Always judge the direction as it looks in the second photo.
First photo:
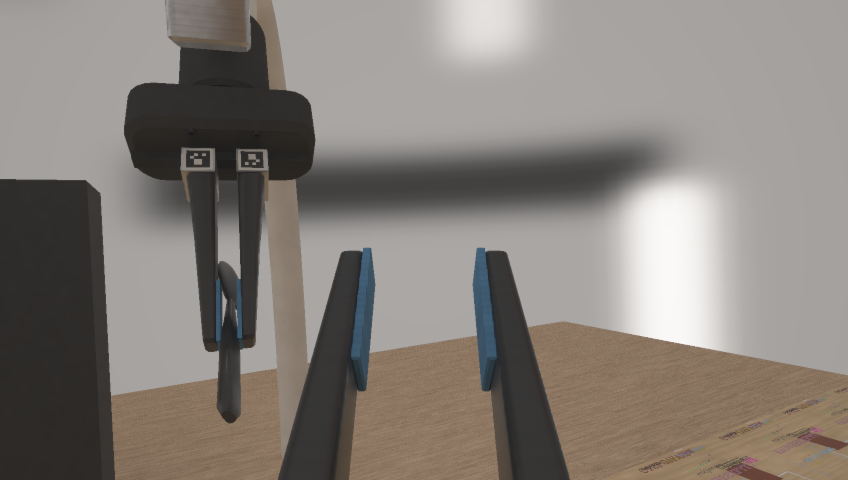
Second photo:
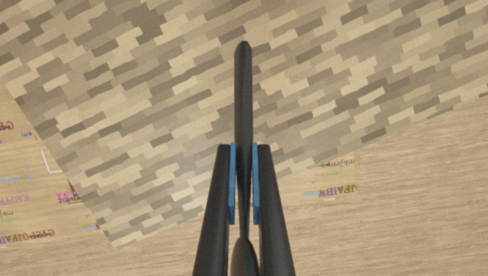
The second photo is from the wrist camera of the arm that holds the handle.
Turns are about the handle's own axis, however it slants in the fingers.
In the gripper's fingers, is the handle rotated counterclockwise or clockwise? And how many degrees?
27° clockwise

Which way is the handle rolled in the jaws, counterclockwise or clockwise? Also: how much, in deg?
27° clockwise
